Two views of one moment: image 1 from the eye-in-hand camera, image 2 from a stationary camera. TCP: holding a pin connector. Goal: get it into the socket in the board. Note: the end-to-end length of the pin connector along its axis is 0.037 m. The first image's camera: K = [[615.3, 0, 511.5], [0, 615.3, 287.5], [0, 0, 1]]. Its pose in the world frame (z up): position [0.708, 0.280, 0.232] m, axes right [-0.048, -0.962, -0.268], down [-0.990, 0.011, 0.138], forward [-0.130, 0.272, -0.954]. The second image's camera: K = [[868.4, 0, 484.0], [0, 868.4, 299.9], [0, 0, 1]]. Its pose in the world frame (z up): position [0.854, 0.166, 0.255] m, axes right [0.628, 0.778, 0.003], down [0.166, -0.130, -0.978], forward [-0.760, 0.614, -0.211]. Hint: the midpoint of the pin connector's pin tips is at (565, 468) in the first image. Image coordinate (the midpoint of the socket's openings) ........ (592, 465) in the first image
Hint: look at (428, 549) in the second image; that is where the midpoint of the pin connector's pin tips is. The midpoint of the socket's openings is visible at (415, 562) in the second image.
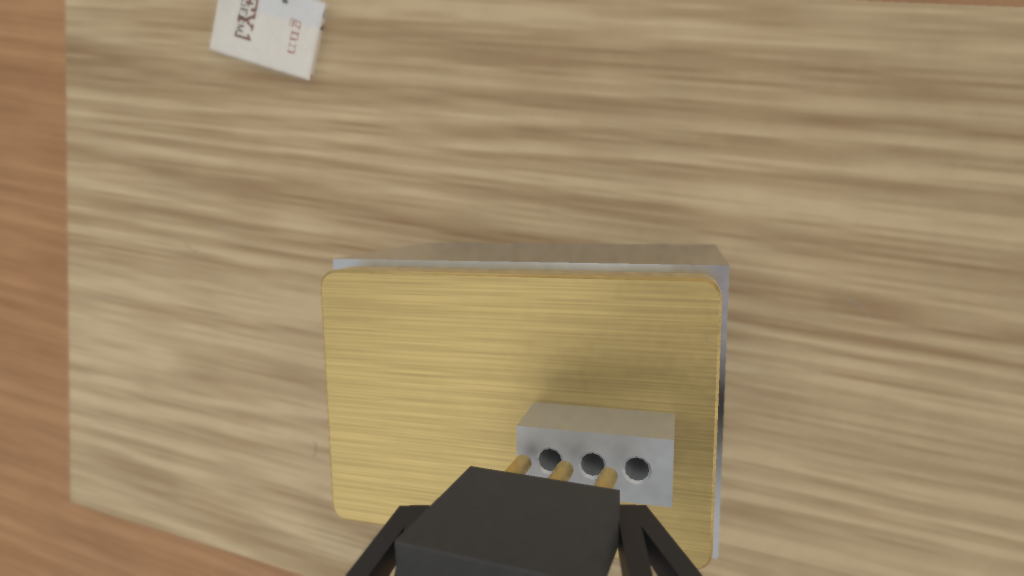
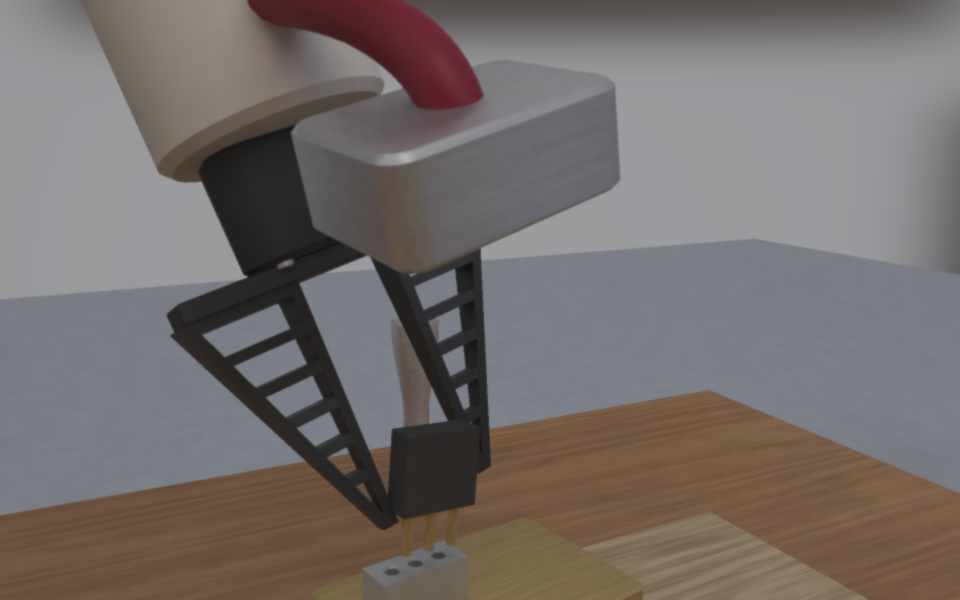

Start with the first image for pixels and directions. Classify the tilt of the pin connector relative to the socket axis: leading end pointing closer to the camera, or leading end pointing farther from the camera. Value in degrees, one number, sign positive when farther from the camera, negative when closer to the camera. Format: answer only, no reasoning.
-3
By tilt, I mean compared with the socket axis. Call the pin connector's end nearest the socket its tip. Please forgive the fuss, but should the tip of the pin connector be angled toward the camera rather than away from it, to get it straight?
No
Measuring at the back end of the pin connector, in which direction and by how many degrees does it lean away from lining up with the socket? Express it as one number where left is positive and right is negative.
+5°
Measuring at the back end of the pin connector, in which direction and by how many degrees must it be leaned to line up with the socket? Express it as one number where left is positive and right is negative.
-5°
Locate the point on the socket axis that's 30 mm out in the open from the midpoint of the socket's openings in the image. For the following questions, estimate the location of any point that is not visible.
(560, 556)
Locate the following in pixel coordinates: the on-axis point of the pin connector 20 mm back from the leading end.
(528, 524)
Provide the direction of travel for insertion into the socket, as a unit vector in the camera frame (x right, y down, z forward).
[0.27, -0.14, 0.95]
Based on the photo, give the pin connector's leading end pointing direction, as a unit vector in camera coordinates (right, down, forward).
[0.36, -0.15, 0.92]
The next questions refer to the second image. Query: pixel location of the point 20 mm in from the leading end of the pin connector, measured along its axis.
(433, 484)
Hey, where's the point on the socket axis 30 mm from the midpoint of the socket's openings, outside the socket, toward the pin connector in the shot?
(414, 466)
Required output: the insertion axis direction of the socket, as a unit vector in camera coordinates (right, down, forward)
[0.00, 0.98, 0.21]
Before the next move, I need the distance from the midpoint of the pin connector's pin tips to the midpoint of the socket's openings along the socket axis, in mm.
3.0
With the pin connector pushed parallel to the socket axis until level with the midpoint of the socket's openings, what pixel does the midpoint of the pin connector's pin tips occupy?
(428, 558)
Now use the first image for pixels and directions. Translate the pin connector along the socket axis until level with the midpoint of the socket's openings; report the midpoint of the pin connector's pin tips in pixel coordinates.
(568, 462)
